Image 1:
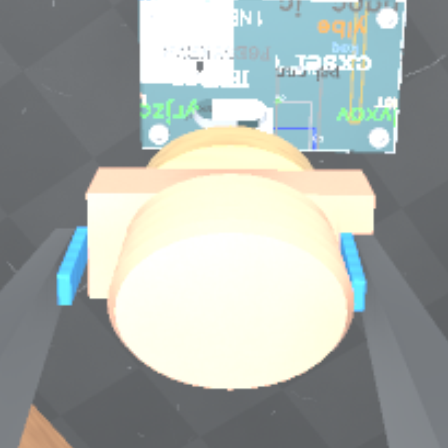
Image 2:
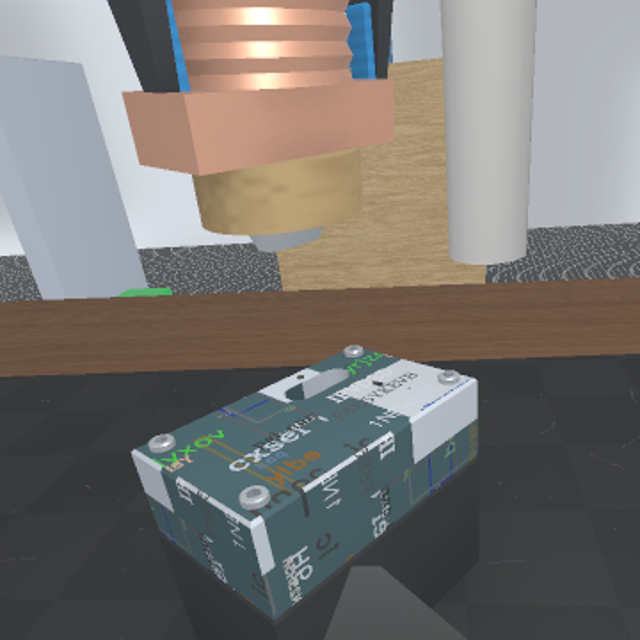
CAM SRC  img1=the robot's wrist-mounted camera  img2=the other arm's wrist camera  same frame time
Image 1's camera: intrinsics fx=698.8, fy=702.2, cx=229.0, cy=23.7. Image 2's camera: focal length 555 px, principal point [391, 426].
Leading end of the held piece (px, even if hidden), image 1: [229, 181]
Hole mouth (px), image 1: [230, 114]
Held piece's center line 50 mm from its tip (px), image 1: [230, 294]
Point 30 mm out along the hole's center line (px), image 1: [228, 158]
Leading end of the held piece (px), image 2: [289, 242]
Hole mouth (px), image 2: [317, 383]
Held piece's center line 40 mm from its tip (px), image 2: [265, 46]
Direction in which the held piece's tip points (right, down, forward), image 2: [0.02, 0.83, 0.56]
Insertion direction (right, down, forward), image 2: [0.08, 0.87, 0.50]
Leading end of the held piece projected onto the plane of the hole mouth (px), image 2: [312, 382]
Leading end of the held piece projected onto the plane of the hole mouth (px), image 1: [231, 120]
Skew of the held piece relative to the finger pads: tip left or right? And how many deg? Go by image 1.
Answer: Left, 1°
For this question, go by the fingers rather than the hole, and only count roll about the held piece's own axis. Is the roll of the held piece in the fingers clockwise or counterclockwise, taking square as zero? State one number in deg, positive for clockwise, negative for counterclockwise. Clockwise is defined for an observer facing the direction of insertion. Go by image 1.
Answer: 0
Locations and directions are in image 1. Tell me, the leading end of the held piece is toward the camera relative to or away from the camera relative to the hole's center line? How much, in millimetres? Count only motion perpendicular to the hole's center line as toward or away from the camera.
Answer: Away, 2.1 mm
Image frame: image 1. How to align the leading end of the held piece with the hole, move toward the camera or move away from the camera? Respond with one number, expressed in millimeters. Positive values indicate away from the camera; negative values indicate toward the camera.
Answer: -2.1
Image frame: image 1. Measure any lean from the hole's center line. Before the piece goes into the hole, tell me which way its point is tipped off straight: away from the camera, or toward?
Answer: Away
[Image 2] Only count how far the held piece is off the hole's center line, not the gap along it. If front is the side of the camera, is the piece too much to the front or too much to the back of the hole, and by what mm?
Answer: Too much to the back, 1.5 mm.
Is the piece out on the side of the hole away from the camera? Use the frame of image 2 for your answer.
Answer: Yes
